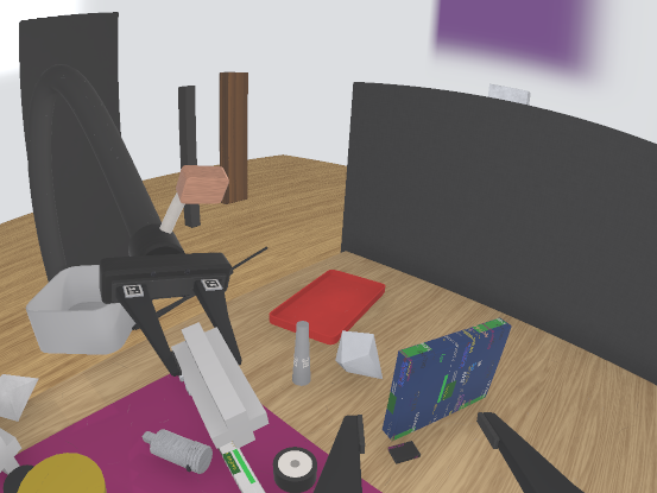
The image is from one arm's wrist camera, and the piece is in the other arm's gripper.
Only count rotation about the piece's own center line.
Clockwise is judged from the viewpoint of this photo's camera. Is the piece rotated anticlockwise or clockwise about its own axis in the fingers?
anticlockwise
